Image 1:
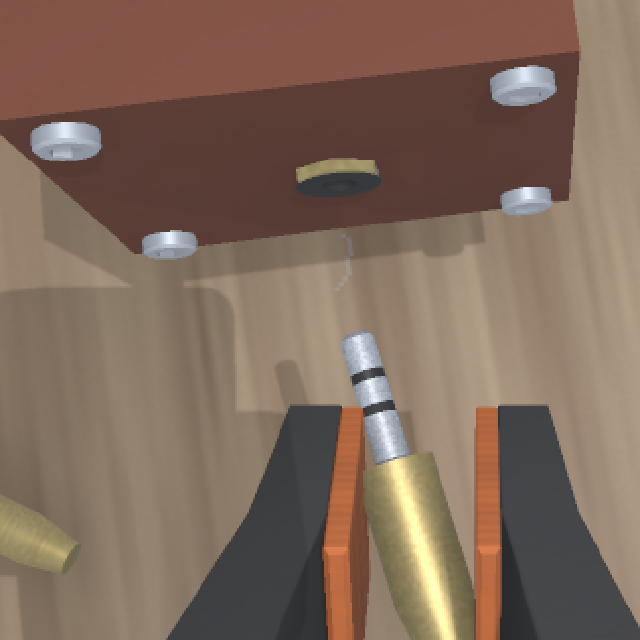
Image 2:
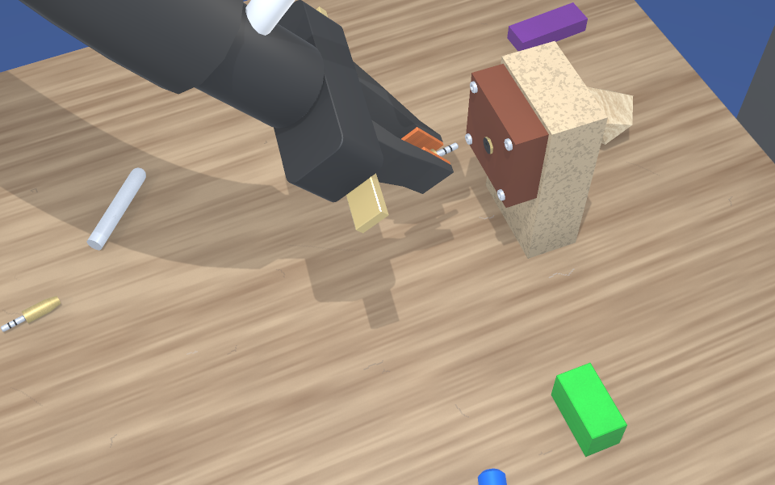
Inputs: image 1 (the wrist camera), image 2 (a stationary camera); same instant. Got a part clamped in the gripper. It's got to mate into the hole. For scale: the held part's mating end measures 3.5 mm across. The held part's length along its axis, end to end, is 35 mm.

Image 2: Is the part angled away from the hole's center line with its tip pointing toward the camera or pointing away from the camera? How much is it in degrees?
Away, 6.0 degrees

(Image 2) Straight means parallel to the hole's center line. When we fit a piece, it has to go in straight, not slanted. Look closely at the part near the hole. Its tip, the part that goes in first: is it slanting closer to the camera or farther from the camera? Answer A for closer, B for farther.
B

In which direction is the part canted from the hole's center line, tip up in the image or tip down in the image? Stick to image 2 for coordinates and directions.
Up

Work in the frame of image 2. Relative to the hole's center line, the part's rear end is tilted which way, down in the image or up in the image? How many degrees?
Down, 7.9 degrees

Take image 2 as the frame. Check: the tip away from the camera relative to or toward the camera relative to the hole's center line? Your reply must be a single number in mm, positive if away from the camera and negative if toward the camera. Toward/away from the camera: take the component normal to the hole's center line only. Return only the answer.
-8

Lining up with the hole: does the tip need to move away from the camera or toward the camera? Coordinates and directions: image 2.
Away

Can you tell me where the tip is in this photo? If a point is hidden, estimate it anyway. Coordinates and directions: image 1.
(355,334)

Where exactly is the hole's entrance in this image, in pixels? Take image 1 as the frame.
(339,184)

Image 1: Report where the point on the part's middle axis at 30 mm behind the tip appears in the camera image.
(440,617)

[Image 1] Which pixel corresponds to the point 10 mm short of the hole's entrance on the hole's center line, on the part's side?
(349,272)

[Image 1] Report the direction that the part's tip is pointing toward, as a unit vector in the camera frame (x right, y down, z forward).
[-0.30, -0.94, 0.15]

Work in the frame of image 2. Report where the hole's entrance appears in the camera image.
(486,145)

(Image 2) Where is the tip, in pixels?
(457,145)

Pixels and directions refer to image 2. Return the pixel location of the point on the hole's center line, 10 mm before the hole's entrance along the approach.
(470,150)

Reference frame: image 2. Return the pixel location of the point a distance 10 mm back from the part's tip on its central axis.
(441,152)

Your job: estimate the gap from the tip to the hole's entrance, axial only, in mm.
19 mm

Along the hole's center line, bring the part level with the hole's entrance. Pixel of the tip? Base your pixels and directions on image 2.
(488,135)

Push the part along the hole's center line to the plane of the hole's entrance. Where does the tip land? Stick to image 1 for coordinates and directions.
(335,160)
